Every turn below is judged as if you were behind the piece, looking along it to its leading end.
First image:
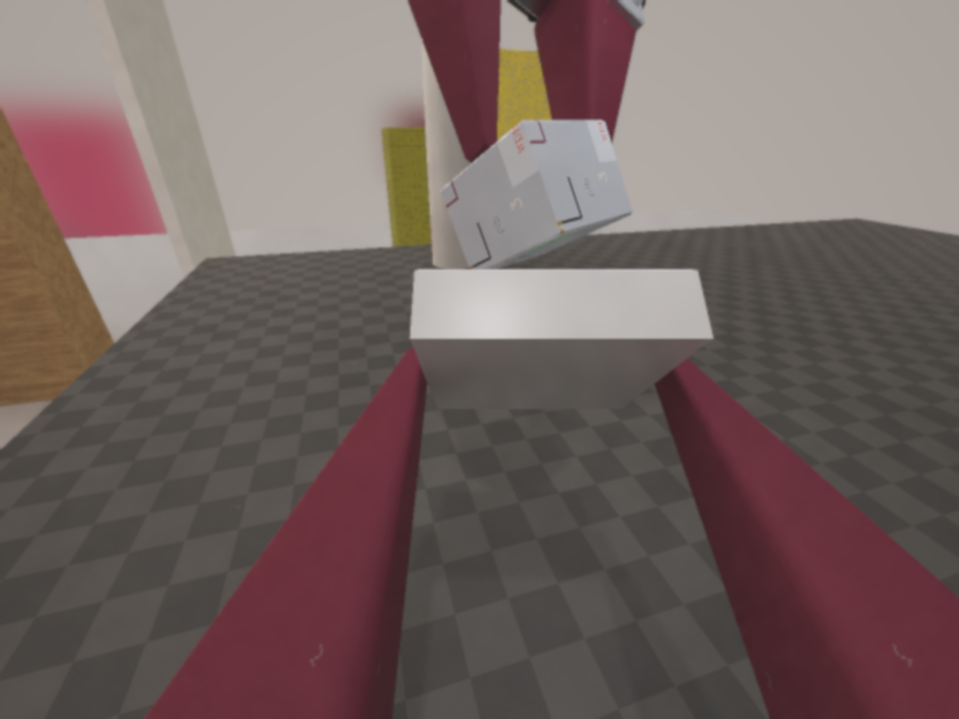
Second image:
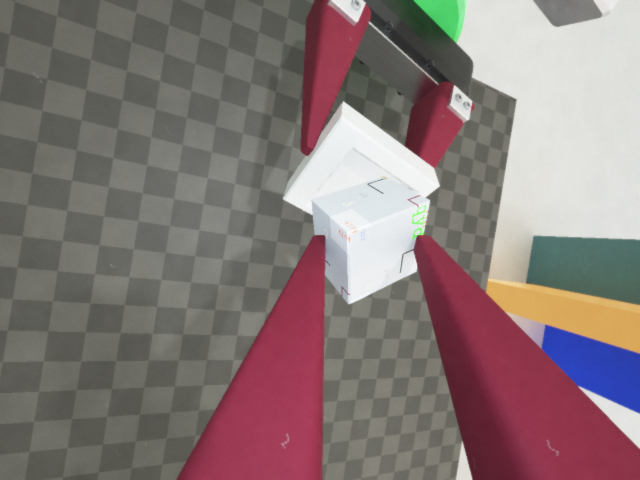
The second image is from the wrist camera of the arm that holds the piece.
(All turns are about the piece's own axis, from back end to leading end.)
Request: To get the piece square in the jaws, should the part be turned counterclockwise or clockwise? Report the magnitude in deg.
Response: 4 deg clockwise
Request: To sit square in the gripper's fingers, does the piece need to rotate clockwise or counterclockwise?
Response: clockwise
